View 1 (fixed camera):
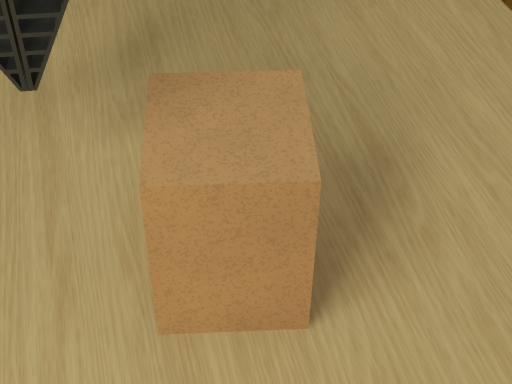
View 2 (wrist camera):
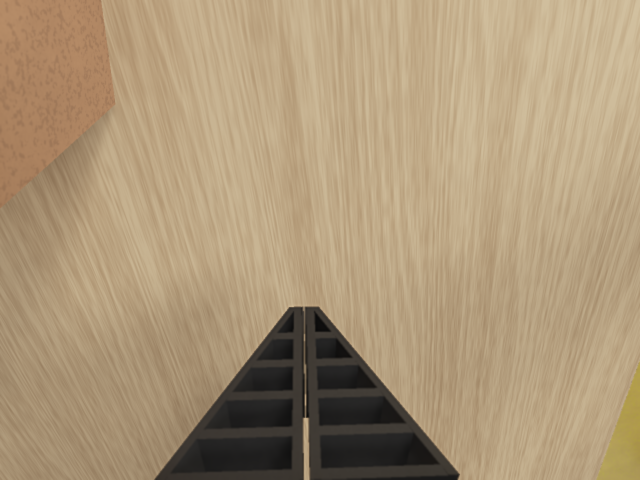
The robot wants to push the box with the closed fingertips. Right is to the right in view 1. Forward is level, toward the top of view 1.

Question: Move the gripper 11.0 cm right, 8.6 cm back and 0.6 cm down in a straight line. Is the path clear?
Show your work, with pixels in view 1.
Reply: Path of the gripper's tip: (30, 82) to (225, 197)
Height above the table: 6.0 cm to 5.3 cm
After 6.4 cm, a finger hits the box at (149, 75).
Answer: No
